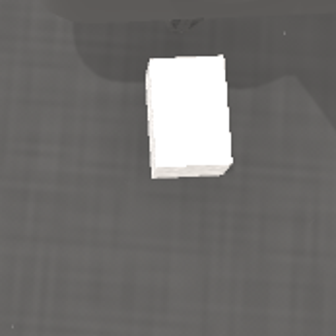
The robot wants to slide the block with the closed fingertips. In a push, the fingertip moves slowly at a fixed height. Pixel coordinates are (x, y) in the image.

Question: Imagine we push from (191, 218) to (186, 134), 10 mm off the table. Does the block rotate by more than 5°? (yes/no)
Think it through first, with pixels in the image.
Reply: In the image, it goes mostly up.
The center of mass is at (186, 118).
The push's line passes through the center of mass.
Pushing up, through the center of mass, slides it with almost no turn.
Answer: no
